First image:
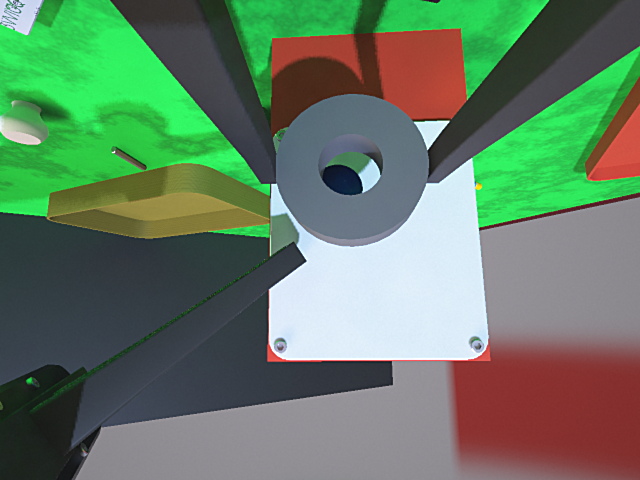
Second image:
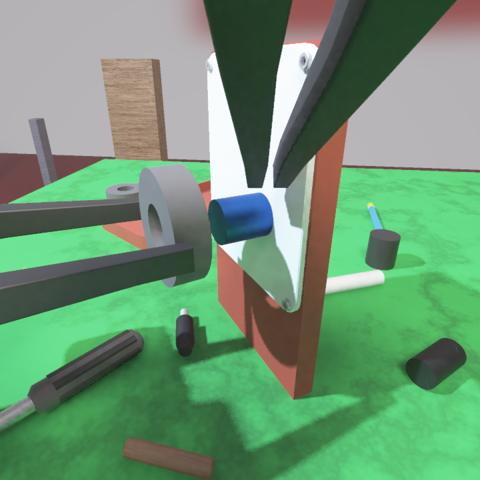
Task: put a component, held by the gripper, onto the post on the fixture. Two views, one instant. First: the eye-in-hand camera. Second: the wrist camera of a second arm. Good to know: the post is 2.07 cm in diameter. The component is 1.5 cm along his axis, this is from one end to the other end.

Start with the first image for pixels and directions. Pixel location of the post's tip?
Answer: (337, 188)
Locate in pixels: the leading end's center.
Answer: (351, 179)
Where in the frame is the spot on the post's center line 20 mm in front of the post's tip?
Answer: (336, 170)
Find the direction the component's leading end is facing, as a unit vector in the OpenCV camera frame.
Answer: [0.10, 0.18, 0.98]
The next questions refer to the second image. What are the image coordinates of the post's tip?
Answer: (216, 222)
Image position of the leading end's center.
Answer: (188, 222)
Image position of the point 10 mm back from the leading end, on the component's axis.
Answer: (166, 226)
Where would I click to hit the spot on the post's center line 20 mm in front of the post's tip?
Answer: (173, 230)
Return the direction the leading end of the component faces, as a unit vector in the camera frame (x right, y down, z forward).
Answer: [0.87, -0.21, 0.44]
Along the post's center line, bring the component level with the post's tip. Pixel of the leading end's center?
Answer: (212, 218)
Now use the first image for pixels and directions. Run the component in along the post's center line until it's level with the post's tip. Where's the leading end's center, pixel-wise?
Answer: (350, 188)
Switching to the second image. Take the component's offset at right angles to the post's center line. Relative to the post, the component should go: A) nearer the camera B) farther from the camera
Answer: A
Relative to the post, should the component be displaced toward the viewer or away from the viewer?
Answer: Toward the viewer
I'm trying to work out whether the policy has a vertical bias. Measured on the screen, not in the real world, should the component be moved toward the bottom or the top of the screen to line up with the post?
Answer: Bottom
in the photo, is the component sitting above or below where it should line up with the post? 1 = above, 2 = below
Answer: 1
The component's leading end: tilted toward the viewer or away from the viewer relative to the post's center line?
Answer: away
